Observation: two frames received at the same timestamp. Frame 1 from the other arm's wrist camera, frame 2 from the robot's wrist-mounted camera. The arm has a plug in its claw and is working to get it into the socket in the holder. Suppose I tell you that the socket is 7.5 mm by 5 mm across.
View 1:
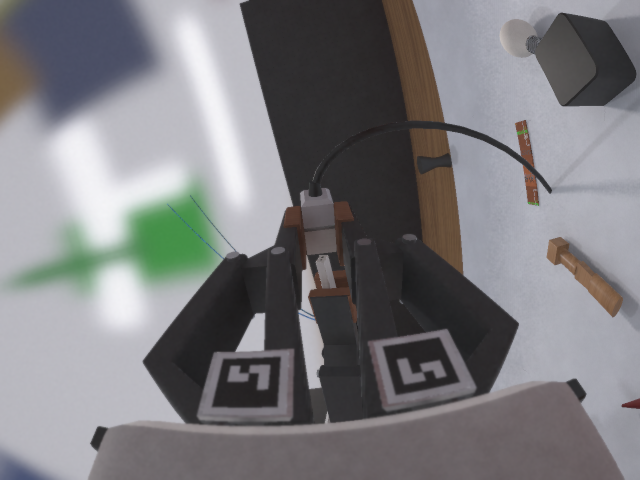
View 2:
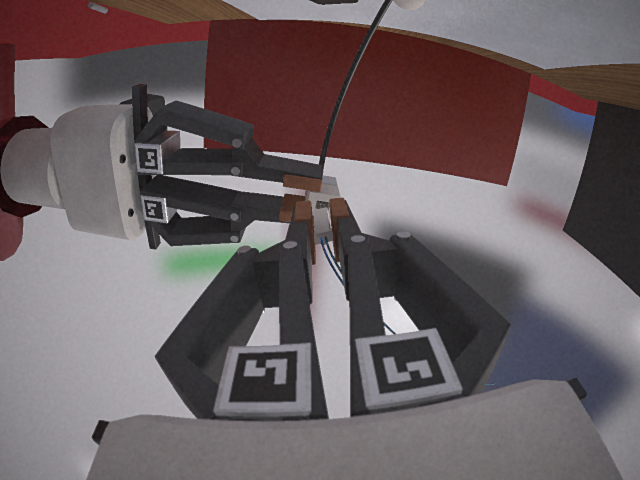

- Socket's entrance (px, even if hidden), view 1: [320, 244]
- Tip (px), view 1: [321, 258]
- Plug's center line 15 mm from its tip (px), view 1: [328, 282]
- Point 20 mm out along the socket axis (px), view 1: [323, 276]
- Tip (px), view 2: [321, 212]
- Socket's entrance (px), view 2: [322, 205]
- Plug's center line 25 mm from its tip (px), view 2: [323, 234]
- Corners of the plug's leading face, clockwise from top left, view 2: [313, 210], [326, 206], [328, 214], [315, 218]
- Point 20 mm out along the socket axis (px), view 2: [325, 226]
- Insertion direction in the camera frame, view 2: [-0.06, -0.58, 0.81]
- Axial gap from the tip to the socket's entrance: 7.5 mm
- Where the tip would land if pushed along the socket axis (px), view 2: [320, 205]
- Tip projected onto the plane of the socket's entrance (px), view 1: [320, 245]
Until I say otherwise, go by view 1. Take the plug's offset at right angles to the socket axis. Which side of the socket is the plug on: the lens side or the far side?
the lens side
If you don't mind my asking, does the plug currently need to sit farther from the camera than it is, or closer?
farther
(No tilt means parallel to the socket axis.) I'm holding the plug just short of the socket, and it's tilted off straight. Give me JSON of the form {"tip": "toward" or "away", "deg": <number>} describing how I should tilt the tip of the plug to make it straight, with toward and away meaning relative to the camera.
{"tip": "toward", "deg": 3}
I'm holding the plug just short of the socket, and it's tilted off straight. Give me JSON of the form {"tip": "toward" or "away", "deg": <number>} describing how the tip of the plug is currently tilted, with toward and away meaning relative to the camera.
{"tip": "away", "deg": 3}
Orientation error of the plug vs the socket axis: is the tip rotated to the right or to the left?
Left
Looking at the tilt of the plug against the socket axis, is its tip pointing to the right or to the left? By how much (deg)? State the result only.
Left, 8 degrees
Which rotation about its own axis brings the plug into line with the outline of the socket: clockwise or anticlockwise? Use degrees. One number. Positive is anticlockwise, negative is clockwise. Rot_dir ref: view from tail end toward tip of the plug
-25
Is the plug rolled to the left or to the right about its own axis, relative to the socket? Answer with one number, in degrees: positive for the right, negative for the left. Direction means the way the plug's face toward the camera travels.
-25
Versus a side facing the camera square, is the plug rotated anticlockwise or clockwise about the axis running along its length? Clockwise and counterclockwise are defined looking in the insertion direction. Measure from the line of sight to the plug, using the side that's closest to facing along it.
Anticlockwise
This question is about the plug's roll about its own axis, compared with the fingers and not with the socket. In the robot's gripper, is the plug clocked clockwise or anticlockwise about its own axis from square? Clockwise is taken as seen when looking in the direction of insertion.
Anticlockwise
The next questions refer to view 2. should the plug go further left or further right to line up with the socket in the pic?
further right
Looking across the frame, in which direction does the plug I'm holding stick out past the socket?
To the left.
